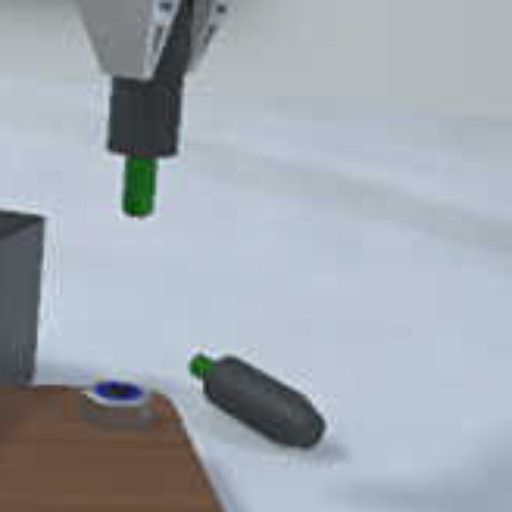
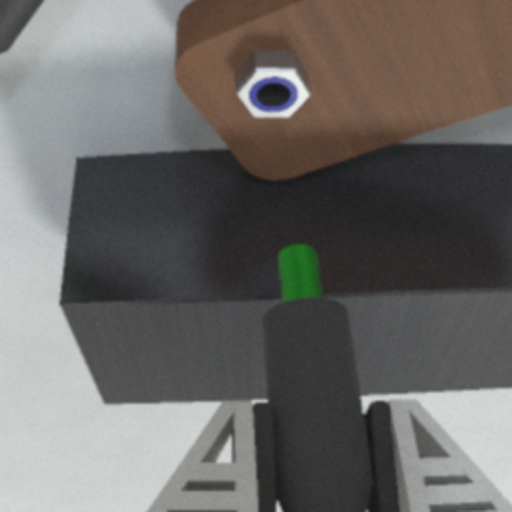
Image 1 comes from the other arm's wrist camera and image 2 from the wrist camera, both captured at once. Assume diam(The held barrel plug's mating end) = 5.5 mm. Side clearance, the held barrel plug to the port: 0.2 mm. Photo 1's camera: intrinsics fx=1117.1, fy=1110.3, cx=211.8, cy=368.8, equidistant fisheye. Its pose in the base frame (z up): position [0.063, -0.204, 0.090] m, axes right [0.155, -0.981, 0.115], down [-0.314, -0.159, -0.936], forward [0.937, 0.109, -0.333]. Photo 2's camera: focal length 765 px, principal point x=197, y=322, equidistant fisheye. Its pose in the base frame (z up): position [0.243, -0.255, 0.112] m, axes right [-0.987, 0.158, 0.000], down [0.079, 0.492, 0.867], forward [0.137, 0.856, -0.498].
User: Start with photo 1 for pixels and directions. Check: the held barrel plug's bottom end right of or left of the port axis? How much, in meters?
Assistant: Right, 0.0003 m
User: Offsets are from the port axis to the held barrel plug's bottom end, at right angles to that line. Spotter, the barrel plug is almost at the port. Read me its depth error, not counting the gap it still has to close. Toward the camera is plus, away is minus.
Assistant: +1.4 mm
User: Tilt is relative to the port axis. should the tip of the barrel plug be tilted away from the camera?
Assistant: no
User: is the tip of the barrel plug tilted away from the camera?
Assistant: yes
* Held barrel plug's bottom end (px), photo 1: x=137, y=215
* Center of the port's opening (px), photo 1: x=118, y=391
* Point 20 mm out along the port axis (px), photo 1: x=128, y=283
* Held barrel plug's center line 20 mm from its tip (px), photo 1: x=146, y=98
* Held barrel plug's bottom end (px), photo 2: x=296, y=251
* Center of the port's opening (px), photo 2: x=273, y=94
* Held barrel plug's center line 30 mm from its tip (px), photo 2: x=320, y=456
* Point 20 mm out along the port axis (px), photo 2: x=282, y=186
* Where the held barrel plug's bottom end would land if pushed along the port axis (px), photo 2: x=281, y=91
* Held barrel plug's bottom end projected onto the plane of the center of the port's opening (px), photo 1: x=119, y=394
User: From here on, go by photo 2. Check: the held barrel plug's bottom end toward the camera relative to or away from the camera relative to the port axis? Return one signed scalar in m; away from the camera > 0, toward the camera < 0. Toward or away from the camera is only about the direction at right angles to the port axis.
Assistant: -0.0006
